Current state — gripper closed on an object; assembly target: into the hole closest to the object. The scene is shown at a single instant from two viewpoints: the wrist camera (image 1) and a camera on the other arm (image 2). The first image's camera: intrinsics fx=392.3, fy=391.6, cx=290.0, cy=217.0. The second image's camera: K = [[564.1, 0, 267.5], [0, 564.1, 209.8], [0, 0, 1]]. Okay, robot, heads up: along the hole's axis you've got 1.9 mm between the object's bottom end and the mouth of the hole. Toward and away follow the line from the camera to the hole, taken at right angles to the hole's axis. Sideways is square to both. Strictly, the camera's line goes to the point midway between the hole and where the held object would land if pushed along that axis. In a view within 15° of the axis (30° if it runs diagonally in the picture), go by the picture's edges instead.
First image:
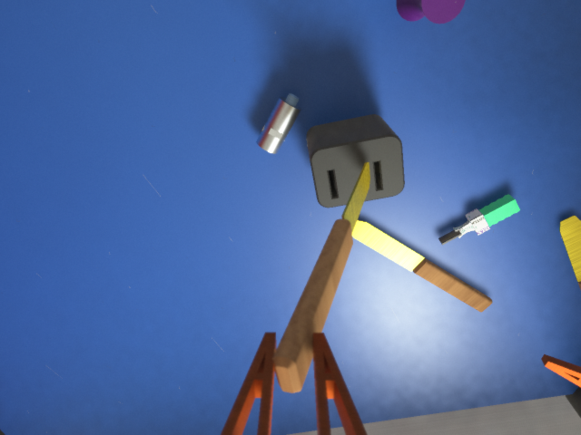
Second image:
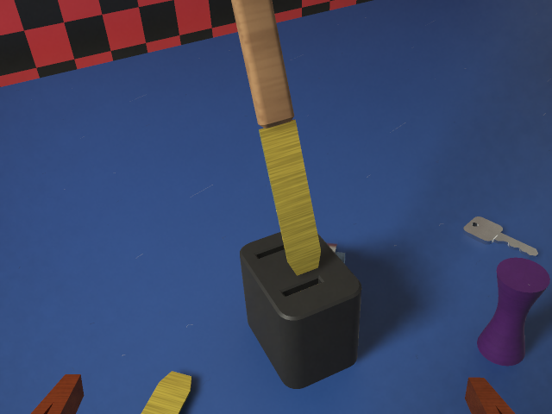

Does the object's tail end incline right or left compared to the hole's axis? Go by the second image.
left
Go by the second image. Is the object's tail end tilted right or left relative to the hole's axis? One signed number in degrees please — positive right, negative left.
-9
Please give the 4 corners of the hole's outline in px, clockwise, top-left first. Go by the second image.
x=282, y=290, x=318, y=276, x=321, y=281, x=285, y=295
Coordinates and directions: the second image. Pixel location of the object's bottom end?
x=307, y=271
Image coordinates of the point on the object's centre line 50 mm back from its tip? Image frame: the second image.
x=286, y=171
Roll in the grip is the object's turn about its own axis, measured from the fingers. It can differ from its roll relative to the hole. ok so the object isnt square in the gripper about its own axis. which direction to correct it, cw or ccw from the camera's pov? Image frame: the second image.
cw
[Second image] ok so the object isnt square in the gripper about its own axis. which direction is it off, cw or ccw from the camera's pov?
ccw
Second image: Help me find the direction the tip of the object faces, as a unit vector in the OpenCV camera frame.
[0.21, 0.92, 0.33]
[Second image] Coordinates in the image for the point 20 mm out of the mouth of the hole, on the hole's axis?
x=301, y=254
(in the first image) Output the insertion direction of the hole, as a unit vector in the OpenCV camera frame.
[-0.01, -0.47, 0.88]
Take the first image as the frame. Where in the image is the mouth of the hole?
x=378, y=175
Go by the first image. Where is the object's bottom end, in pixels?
x=369, y=170
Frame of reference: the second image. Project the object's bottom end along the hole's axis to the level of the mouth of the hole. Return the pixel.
x=307, y=274
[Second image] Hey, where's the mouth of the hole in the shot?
x=302, y=285
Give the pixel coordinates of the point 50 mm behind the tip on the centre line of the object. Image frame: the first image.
x=353, y=209
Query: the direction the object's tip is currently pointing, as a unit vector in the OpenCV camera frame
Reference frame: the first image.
[0.33, -0.51, 0.80]
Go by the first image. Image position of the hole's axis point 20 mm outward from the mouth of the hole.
x=385, y=188
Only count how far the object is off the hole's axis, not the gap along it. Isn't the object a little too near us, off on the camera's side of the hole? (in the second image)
No
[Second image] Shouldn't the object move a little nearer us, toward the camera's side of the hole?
Yes
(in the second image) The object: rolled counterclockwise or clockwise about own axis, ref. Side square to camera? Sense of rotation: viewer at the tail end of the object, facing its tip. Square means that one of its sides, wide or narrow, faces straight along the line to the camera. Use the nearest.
counterclockwise
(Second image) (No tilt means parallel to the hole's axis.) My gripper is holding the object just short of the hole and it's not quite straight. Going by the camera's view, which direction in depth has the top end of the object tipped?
Away from the camera
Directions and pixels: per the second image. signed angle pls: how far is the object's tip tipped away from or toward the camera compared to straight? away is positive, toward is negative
-18°
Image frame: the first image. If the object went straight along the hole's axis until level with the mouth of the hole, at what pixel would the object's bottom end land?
x=368, y=169
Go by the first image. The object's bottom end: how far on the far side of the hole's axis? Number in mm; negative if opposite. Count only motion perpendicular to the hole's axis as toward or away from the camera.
-7
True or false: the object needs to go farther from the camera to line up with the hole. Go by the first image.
True
